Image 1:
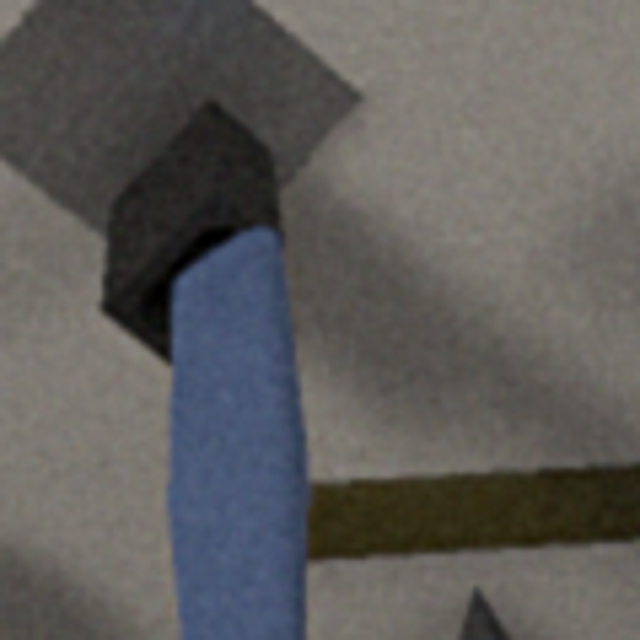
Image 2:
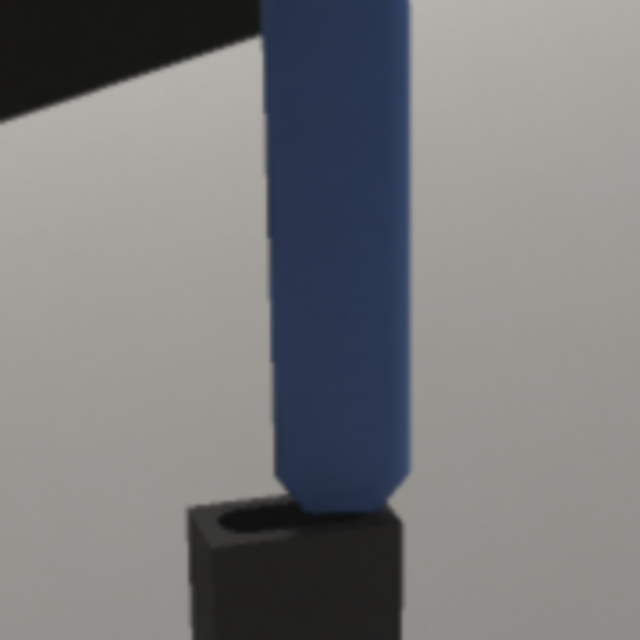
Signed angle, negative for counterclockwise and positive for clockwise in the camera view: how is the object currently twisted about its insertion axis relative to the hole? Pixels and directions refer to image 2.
14°

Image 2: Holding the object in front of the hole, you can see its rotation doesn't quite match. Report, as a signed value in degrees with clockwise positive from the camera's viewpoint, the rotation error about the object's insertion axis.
+14 degrees

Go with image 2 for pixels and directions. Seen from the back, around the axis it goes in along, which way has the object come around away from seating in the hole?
Clockwise

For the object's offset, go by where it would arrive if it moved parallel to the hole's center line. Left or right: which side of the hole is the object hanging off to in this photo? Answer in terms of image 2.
right

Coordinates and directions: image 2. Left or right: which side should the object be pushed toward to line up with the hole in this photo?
left
